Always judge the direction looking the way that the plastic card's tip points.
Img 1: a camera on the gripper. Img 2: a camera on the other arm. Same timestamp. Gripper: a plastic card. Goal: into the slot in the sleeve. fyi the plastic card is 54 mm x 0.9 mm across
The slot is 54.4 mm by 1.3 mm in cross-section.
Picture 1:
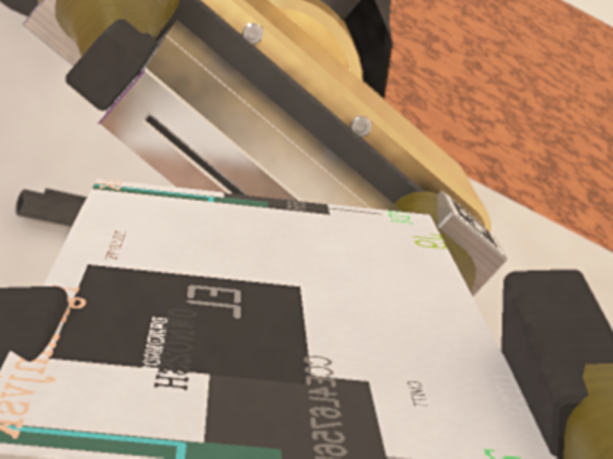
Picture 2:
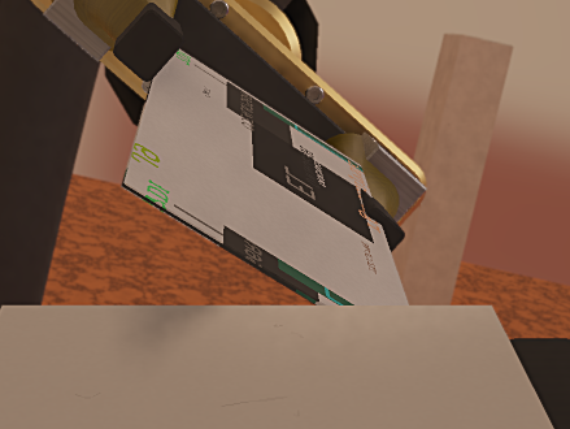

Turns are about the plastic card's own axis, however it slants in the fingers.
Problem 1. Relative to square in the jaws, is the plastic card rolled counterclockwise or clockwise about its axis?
Clockwise
